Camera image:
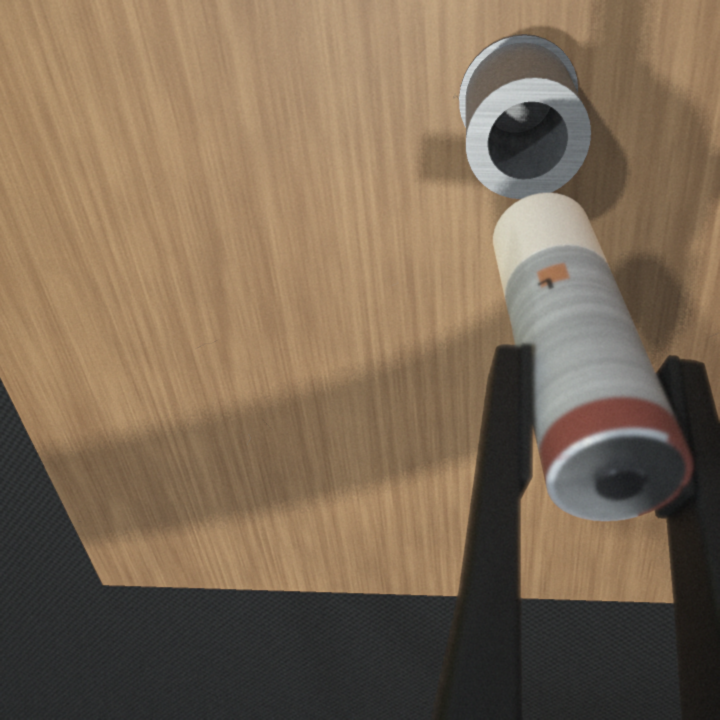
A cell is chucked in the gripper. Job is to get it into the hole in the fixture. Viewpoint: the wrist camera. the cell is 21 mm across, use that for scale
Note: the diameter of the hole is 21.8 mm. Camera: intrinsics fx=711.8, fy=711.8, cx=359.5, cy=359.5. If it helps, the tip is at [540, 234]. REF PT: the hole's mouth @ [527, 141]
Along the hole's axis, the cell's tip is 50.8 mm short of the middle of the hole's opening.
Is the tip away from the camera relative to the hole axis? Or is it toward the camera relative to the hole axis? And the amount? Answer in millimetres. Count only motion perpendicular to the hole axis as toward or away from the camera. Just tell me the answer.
3.6 mm away

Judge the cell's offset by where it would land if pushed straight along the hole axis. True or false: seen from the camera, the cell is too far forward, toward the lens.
False

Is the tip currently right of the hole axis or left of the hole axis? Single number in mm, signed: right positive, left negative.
-1.6

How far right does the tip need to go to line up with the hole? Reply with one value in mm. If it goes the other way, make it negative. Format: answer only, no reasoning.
1.6

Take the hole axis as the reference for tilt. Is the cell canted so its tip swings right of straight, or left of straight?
Left

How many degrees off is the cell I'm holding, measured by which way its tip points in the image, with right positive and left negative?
-3°

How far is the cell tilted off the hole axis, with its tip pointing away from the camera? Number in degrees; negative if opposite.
-6

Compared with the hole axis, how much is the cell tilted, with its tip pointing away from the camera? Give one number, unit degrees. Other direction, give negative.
-6
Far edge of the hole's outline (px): [535, 177]
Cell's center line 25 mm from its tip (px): [561, 300]
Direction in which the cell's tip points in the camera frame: [0.03, -0.65, 0.76]
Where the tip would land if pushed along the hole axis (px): [524, 155]
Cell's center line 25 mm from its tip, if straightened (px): [551, 291]
